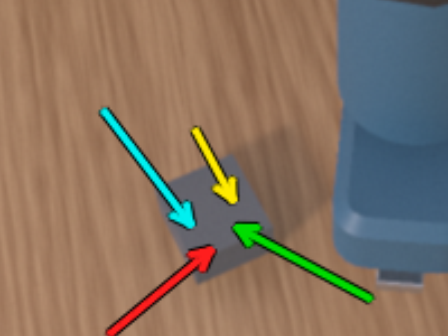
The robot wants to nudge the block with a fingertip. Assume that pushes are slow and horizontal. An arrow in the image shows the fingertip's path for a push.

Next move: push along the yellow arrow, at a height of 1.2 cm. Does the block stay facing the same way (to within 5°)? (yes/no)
no
